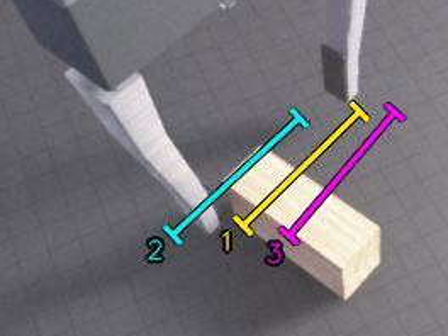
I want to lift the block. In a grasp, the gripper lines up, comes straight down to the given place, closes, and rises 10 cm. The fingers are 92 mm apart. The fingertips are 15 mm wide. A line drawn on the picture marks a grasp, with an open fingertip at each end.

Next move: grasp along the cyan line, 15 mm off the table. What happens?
The fingers miss it, and close on air.
